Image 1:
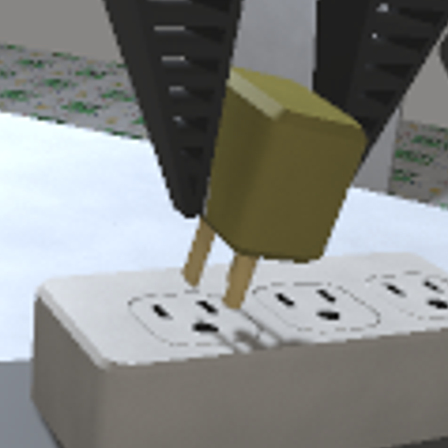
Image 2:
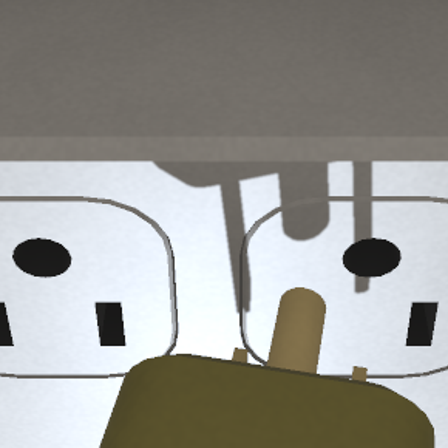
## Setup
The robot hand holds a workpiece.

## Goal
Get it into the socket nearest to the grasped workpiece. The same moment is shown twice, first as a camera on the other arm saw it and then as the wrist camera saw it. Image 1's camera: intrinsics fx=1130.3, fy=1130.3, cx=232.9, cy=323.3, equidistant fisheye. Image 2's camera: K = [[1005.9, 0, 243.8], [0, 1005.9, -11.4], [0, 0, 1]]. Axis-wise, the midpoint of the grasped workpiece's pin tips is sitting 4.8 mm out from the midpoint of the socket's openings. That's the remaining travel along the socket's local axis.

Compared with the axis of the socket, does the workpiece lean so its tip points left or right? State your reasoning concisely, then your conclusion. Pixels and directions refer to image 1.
Tip at x=220, y=294
50 mm back along its center line: x=290, y=101
If it were straight, that would be at x=244, y=90
The difference has a component of 46.7 px right
At about 4.42 px/mm, that's 46.7 / 4.42 = 10.6 mm
Its back end leans asin(10.6 / 50) = 12° that way, so its tip points left
Final answer: left
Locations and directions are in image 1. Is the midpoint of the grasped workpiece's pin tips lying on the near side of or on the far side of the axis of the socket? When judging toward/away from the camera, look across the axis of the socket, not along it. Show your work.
Image 1: tip at x=220, y=294, socket at x=193, y=318
Image 2: tip at x=301, y=341, socket at x=367, y=294
Let g be the gap along the axis, d the offset away from image 1's camera, and s the offset to the right in image 1
s ≈ 5.6 mm
In image 1 it looks 6.3 mm out along the axis: 0.92 g + 0.39 d = 6.3
In image 2 it looks -7.5 mm across the axis (right is positive): -0.61 d - 0.79 s = -7.5
Solving: g = 4.7 mm, d = 5.0 mm
Final answer: far side
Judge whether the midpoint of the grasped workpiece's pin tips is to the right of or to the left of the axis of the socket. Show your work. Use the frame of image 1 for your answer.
Tip at x=220, y=294, socket at x=193, y=318
Gap along the axis ≈ 4.8 mm
Pushed straight in, it lands at x=218, y=312
Its miss has a component of 23.5 px right
Scale that way ≈ 4.17 px/mm
Offset = 23.5 / 4.17 = 5.6 mm
Final answer: right
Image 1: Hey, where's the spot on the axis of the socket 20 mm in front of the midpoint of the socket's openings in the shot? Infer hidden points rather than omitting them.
x=202, y=239
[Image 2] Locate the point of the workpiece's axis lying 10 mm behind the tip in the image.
x=287, y=421
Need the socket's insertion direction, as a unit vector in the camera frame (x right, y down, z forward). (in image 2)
[0.00, -0.57, 0.82]
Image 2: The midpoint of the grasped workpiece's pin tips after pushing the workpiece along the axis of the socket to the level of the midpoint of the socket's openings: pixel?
x=299, y=304
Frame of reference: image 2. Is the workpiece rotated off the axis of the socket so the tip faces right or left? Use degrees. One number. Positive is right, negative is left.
10
